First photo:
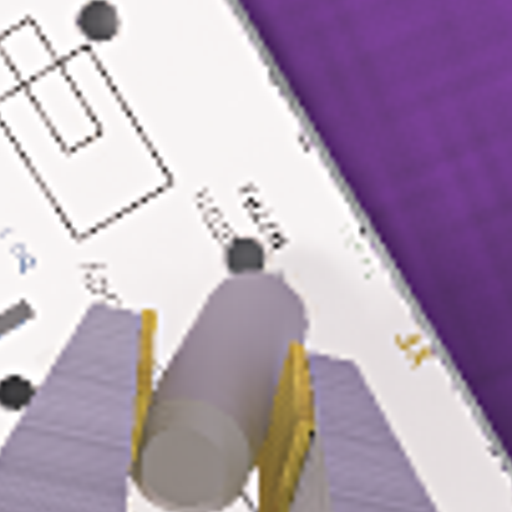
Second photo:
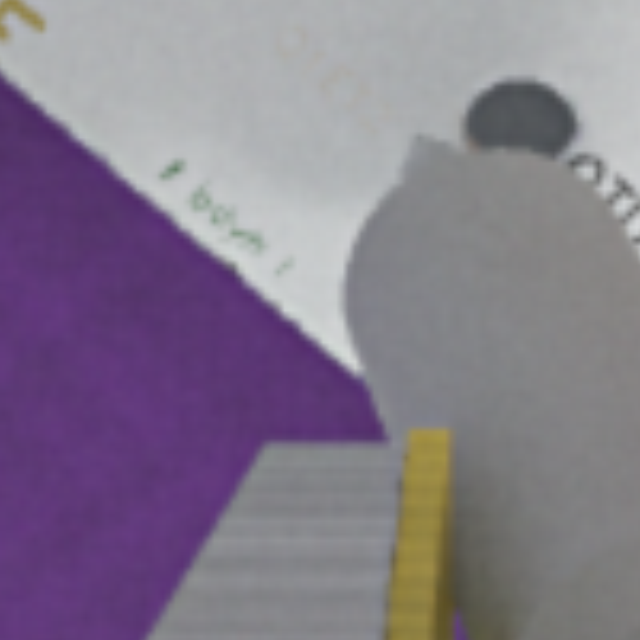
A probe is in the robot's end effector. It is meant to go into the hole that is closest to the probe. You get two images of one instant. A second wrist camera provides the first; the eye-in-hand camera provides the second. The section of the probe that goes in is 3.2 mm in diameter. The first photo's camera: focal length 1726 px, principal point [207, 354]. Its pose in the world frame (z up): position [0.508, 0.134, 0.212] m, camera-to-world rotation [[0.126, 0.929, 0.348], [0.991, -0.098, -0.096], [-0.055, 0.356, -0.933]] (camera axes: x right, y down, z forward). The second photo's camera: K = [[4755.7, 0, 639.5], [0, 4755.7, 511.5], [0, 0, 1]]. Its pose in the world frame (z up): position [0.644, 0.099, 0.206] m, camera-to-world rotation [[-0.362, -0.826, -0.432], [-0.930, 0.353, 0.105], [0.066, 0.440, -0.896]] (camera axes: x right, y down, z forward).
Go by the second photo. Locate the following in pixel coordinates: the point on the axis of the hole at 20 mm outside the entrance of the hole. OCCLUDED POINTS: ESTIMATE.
[505, 358]

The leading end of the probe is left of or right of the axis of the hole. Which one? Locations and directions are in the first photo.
right

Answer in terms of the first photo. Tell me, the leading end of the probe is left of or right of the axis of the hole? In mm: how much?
right, 3.7 mm

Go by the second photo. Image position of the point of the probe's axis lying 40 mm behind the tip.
[593, 506]

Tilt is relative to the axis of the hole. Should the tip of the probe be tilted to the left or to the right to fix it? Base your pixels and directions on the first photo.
The tip should be tilted to the left.

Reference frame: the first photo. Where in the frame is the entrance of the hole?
[245, 259]

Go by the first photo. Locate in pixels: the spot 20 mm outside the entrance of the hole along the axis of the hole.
[255, 304]

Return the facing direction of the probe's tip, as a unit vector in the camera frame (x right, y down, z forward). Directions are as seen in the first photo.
[0.19, -0.35, 0.92]

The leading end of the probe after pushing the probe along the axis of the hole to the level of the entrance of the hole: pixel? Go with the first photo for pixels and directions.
[279, 269]

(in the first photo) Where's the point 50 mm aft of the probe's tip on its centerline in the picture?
[199, 435]

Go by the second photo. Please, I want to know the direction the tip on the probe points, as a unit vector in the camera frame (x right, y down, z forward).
[-0.20, -0.40, 0.90]

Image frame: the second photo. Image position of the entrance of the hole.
[520, 137]

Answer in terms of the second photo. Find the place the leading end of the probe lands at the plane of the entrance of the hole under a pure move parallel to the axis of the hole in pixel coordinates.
[419, 131]

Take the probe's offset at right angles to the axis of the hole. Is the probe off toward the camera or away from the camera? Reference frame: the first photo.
away from the camera

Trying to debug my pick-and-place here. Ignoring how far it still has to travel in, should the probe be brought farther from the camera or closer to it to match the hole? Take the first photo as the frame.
Closer

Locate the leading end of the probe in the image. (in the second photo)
[418, 139]

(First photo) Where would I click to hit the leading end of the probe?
[280, 271]

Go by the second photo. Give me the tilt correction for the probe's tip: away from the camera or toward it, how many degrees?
Toward the camera, 7.8°

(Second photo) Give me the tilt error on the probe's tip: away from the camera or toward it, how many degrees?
Away from the camera, 7.8°
